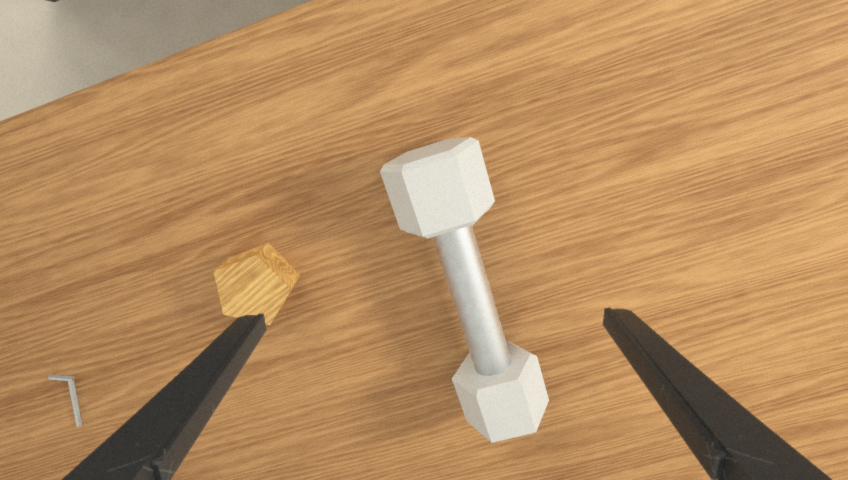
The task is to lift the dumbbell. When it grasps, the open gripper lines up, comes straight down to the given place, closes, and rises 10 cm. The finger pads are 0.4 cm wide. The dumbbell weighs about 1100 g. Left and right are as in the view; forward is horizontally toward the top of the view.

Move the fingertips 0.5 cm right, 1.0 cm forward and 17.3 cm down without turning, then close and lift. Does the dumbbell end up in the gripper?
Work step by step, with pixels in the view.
Open fingertips: [376, 150] and [503, 147]
Their height above the table: 2.0 cm
Way in: clear.
The fingers overlap it by 2.8 cm from their tips.
They meet a corner or a slope.
That's too steep for friction to hold.
Answer: No
